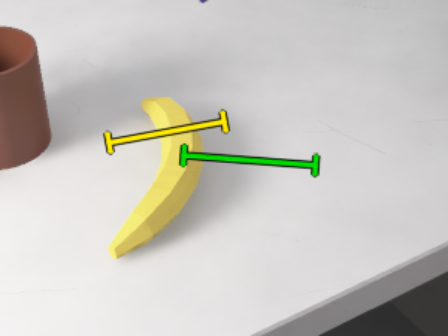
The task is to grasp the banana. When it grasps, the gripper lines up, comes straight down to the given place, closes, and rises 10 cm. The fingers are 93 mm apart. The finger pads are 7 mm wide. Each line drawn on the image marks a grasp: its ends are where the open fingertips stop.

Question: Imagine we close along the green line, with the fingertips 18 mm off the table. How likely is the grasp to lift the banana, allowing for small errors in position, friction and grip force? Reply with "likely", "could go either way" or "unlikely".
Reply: unlikely
